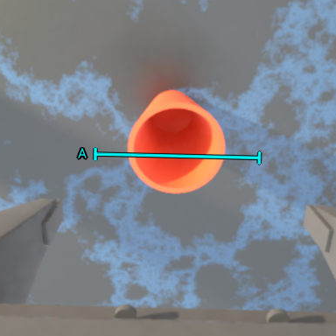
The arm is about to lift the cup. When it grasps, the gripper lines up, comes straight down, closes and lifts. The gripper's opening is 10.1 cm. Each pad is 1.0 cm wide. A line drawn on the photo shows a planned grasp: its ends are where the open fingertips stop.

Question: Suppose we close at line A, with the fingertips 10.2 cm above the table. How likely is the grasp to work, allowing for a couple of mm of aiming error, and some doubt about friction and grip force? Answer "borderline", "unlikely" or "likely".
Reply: unlikely
